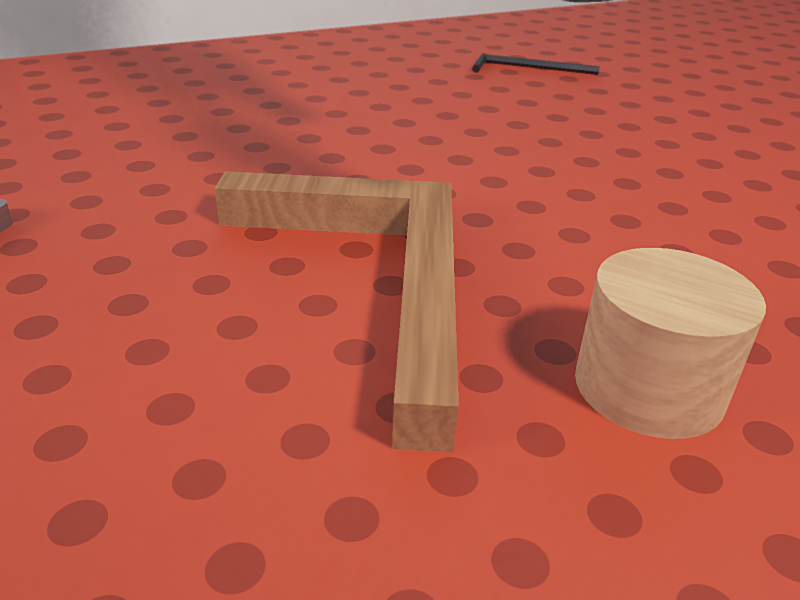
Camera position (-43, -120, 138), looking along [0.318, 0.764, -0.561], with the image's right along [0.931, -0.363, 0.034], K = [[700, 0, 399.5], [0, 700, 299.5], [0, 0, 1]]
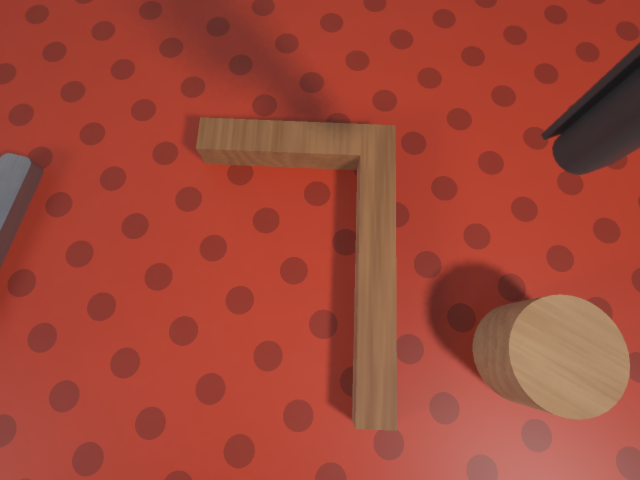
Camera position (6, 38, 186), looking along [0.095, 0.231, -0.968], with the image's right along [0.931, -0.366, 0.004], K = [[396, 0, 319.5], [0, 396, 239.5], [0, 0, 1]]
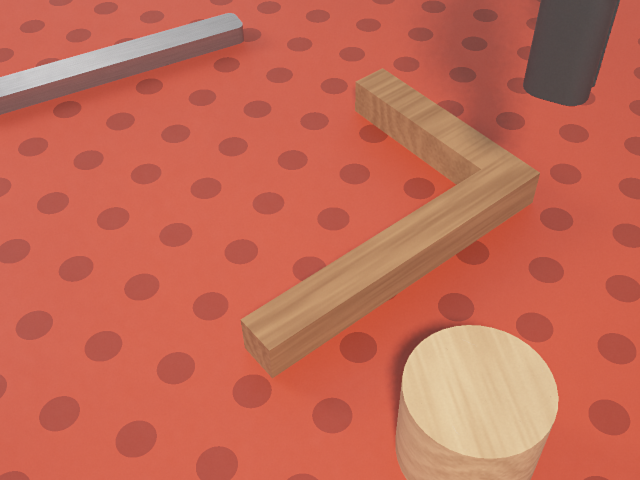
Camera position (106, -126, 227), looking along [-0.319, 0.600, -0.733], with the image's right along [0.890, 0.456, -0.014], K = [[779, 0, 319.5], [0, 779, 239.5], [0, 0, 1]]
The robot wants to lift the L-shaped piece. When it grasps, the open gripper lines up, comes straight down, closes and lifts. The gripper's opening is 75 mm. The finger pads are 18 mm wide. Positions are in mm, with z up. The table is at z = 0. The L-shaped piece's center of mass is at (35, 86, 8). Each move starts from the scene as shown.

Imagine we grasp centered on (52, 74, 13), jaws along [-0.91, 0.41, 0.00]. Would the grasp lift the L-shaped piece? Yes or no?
Yes

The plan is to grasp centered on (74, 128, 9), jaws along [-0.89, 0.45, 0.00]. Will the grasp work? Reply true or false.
false

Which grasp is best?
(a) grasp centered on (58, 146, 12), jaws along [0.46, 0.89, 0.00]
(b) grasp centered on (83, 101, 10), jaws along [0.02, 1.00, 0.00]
(a)

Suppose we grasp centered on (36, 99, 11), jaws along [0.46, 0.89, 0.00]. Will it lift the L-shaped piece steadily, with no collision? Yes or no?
Yes

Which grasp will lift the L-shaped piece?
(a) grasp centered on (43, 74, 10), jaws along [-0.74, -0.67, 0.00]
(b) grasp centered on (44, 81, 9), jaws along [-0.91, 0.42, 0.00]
(b)

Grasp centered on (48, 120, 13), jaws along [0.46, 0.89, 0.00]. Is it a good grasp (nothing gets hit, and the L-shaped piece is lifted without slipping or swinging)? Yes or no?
Yes

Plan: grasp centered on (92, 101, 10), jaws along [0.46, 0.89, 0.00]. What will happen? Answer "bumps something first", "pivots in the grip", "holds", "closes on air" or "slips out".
closes on air

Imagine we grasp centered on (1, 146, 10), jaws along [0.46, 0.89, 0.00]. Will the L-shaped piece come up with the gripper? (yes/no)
yes
